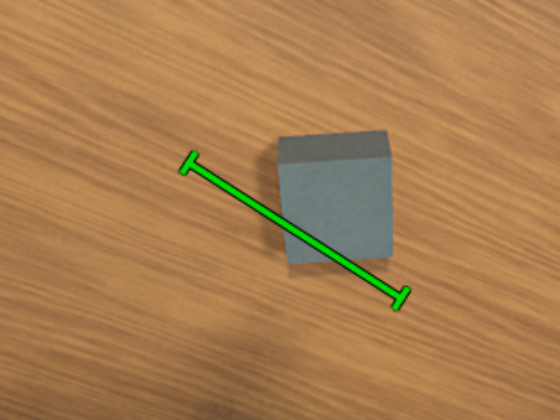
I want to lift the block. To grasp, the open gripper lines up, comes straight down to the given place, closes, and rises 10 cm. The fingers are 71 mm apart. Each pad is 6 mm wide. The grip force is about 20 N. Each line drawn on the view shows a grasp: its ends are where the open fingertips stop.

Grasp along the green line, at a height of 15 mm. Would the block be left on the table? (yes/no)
yes
